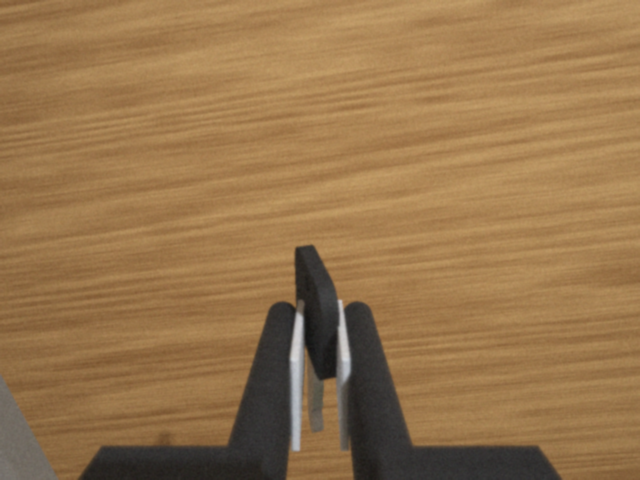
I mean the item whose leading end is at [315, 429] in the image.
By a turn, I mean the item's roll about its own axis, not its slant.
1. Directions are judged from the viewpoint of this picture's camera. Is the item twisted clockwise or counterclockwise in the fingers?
counterclockwise
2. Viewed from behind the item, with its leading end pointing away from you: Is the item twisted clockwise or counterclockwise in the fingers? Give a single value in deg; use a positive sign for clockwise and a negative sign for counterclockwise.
-15
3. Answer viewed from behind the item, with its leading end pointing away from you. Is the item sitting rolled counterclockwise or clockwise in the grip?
counterclockwise
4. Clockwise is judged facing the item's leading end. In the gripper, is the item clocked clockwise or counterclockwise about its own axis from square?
clockwise
